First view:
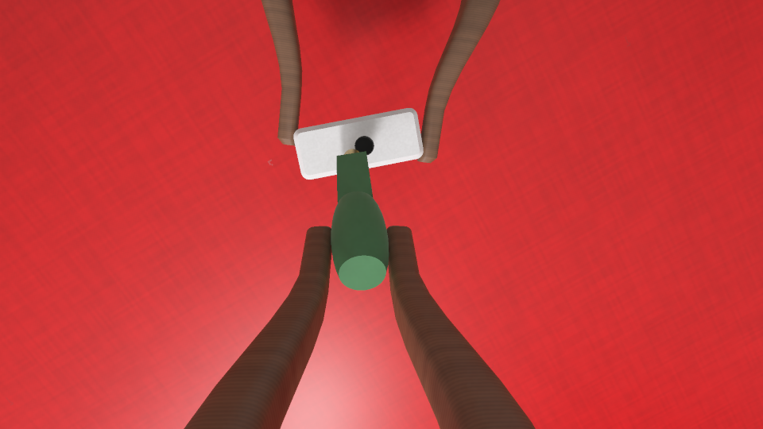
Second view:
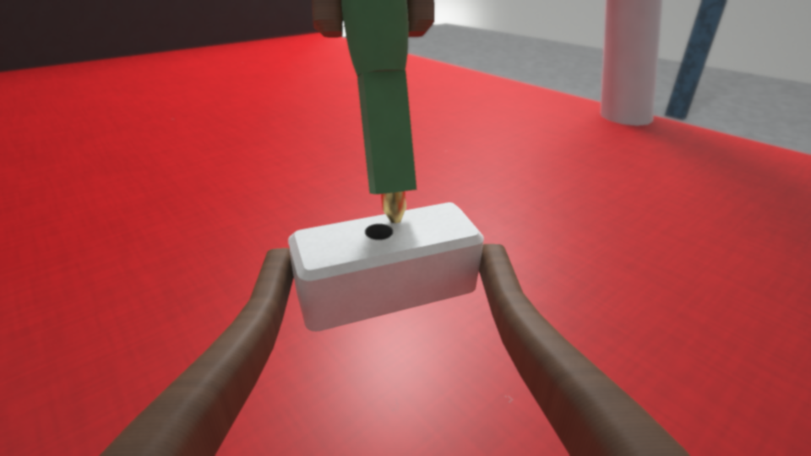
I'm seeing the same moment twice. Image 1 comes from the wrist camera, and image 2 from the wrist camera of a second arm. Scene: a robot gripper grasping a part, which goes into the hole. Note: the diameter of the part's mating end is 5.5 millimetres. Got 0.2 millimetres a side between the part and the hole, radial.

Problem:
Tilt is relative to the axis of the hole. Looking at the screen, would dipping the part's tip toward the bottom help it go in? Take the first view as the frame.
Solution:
Yes

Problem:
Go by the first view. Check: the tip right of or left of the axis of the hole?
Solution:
Left

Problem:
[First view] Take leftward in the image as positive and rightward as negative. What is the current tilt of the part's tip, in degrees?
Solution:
2°

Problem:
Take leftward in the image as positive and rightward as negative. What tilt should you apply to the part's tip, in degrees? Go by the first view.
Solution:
-2°

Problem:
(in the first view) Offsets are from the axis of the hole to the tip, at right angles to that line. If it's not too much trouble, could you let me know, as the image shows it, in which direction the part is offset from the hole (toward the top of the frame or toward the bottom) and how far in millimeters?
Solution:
Toward the bottom of the frame, 2.0 mm
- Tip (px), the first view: (351, 152)
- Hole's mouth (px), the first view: (364, 145)
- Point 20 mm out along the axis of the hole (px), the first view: (366, 144)
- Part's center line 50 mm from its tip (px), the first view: (360, 252)
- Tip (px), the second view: (395, 222)
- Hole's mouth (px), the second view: (378, 231)
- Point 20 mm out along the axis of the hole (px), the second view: (378, 147)
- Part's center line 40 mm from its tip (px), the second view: (377, 34)
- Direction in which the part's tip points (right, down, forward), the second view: [0.10, 0.98, 0.15]
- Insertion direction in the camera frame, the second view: [-0.02, 0.81, 0.58]
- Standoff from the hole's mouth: 0.6 mm
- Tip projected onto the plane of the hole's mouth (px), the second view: (395, 224)
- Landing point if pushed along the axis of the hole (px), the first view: (351, 152)
